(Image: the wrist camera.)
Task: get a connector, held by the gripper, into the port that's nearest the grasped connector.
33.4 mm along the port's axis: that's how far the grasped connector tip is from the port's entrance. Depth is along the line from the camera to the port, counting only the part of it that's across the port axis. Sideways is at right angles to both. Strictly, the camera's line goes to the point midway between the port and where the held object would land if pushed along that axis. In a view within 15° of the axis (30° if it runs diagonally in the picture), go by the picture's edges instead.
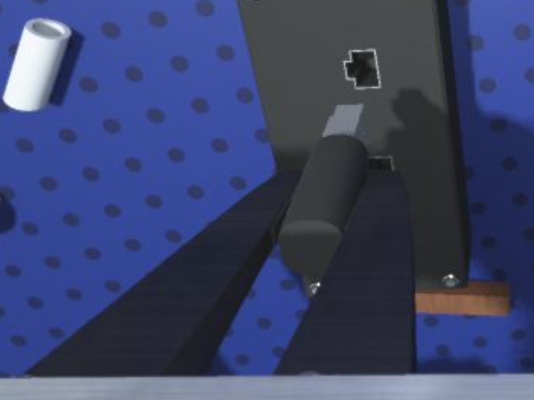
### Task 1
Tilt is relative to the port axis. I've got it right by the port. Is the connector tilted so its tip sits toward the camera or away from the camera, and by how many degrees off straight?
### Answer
Tip toward the camera, 3°
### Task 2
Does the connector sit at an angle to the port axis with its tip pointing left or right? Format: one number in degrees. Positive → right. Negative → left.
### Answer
-4
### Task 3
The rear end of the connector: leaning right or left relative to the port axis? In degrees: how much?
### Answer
right, 4°
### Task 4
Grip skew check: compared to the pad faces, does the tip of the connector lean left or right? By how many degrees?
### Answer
left, 4°
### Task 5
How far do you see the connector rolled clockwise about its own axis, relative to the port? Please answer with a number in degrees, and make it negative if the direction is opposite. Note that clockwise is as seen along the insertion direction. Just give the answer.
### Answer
3
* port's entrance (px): (365, 69)
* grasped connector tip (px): (353, 123)
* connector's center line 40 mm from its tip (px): (317, 234)
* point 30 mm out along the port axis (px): (341, 116)
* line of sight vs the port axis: 27°
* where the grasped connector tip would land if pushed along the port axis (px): (378, 70)
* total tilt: 5°
